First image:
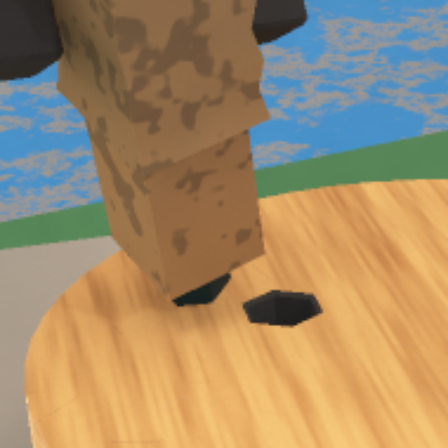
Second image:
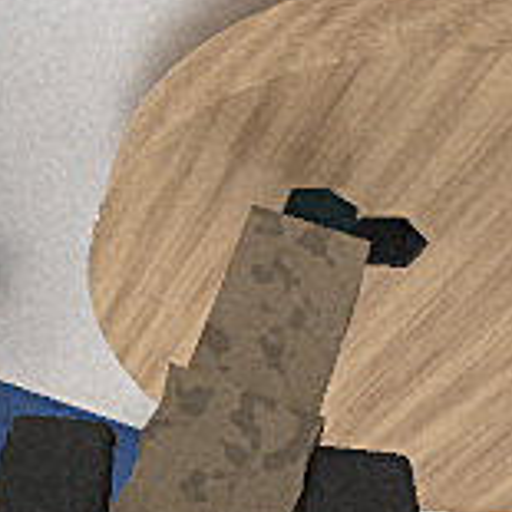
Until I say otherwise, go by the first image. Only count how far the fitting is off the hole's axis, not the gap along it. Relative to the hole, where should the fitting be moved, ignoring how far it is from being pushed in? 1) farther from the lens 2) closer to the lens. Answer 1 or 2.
2
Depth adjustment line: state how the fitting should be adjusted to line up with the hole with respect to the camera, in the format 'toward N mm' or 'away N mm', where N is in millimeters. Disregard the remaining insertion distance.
toward 3 mm
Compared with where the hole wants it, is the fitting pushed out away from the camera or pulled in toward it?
Pushed out
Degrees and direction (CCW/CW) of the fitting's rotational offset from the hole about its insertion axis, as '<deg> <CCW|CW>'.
19 CCW
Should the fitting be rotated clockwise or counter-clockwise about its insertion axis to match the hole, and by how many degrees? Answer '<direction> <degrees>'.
clockwise 19
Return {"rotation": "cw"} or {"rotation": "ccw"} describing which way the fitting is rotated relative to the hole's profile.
{"rotation": "ccw"}
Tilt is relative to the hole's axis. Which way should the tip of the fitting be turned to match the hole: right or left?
Left
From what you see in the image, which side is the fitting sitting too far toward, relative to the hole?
The left
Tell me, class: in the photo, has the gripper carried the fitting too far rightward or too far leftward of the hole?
It has carried it too far leftward.
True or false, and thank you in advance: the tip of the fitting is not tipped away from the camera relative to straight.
False
